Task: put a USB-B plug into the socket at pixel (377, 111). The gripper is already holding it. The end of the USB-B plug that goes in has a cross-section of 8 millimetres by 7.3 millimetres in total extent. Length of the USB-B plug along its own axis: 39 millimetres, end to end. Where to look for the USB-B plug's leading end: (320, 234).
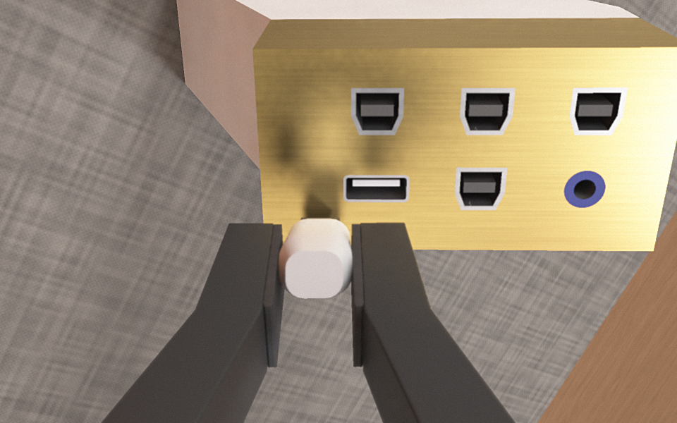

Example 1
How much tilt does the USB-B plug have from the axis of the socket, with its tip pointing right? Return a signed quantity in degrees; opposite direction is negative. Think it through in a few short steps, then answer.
Tip at (320, 234)
30 mm back along its center line: (316, 262)
If it were straight, that would be at (311, 316)
The difference has a component of 3.0 px right
At about 5.94 px/mm, that's 3.0 / 5.94 = 0.5 mm
Its back end leans asin(0.5 / 30) = 1° that way, so its tip points left
Final answer: -1
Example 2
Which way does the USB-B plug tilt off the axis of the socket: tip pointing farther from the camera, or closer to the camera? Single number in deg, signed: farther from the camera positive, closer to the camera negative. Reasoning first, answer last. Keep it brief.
If it were straight, the USB-B plug would be seen about 28° from end-on
It's seen about 9° from end-on
Its back end leans 28 - 9 = 19° closer to the camera, so its tip points farther from the camera
Final answer: +19
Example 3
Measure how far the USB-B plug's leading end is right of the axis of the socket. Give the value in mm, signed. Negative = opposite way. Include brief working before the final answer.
Tip at (320, 234), socket at (377, 111)
Gap along the axis ≈ 3.0 mm
Pushed straight in, it lands at (321, 228)
Its miss has a component of 49.9 px left
Scale that way ≈ 4.9 px/mm
Offset = 49.9 / 4.9 = 10.2 mm
Final answer: -10.2
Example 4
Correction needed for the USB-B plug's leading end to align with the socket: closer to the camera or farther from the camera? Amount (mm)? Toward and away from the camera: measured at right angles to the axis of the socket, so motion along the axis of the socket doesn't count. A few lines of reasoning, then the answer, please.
Tip at (320, 234), socket at (377, 111)
Gap along the axis ≈ 3.0 mm
Pushed straight in, it lands at (321, 228)
Its miss has a component of 118.9 px farther from the camera
Scale that way ≈ 4.53 px/mm
Offset = 118.9 / 4.53 = 26.2 mm
Final answer: 26.2 mm closer
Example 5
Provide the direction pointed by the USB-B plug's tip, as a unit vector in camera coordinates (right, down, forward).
[0.00, -0.12, 0.99]
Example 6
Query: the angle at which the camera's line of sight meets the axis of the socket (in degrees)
18
